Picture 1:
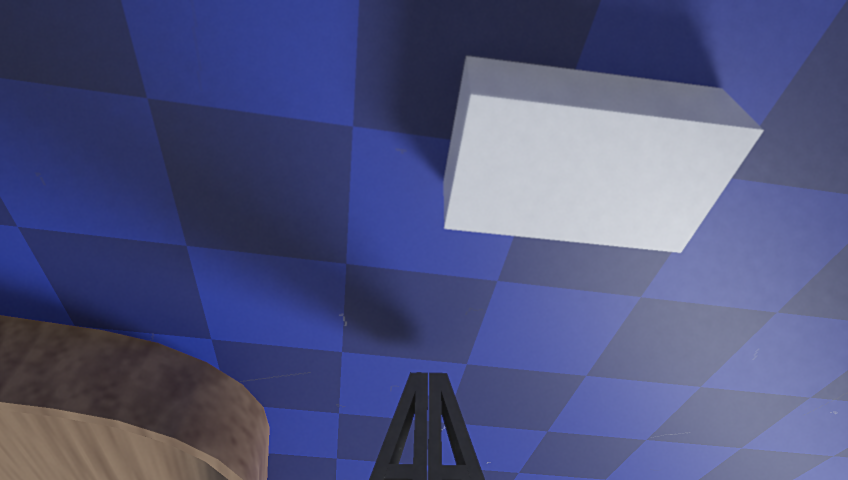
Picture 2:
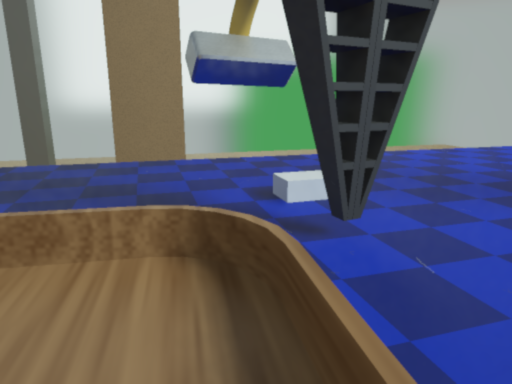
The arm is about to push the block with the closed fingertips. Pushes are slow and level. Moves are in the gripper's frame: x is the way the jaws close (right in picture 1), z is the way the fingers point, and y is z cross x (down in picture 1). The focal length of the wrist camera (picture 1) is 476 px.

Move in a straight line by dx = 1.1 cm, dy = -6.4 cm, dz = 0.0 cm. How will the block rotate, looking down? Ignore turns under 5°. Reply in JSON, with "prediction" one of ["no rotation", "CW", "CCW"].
{"prediction": "CW"}

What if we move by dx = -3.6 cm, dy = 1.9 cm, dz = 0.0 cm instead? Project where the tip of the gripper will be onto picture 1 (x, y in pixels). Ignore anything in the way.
[293, 417]
